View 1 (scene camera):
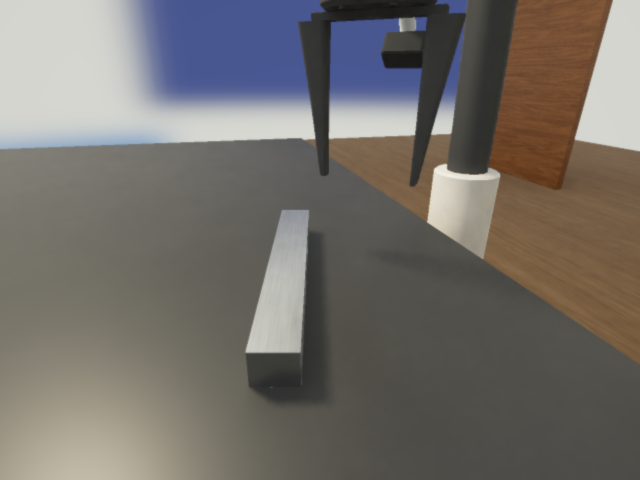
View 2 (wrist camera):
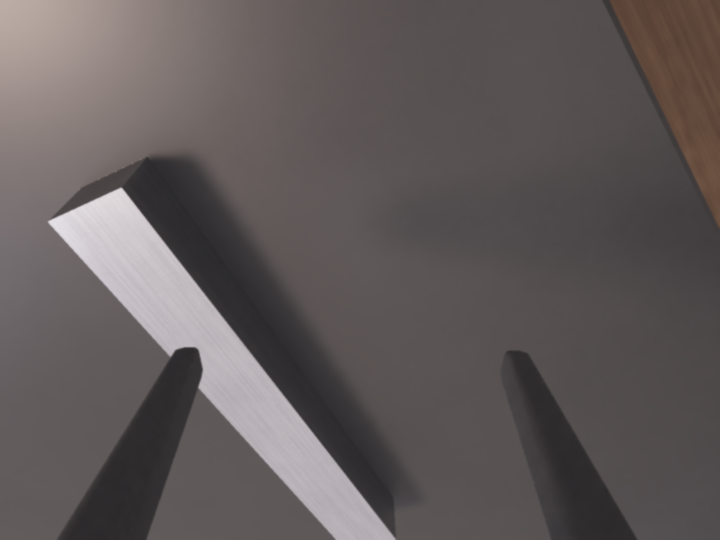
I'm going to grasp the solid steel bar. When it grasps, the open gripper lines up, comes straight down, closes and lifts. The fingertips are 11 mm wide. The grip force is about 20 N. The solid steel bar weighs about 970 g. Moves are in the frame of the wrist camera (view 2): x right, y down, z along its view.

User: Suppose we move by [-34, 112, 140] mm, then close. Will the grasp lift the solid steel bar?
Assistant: No

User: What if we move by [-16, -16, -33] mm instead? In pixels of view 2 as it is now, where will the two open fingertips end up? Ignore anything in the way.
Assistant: [54, 302] and [465, 306]

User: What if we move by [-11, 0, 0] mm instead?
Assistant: [152, 359] and [454, 363]

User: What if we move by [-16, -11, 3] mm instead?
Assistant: [141, 310] and [435, 314]

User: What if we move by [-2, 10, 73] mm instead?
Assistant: [253, 351] and [443, 353]

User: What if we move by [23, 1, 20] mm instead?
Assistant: [306, 351] and [565, 353]

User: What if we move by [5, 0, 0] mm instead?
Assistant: [220, 359] and [521, 363]
